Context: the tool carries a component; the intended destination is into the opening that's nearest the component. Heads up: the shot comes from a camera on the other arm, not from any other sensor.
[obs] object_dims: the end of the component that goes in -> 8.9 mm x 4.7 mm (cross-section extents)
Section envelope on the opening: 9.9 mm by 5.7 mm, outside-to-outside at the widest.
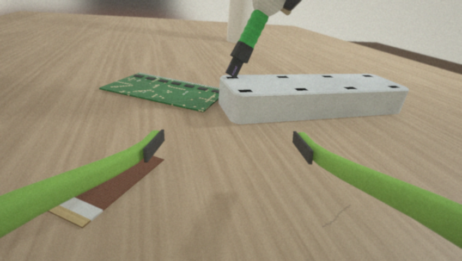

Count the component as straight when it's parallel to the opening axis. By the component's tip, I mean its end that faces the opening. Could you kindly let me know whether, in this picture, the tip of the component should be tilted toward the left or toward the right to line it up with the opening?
The tip should be tilted toward the right.
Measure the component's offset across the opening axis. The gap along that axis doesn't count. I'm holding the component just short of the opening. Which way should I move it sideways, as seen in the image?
Right.
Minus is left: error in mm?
-2 mm
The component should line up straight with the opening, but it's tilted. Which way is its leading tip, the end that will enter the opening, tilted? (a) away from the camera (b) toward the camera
b
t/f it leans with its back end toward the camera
false
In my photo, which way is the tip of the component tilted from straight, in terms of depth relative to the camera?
Toward the camera
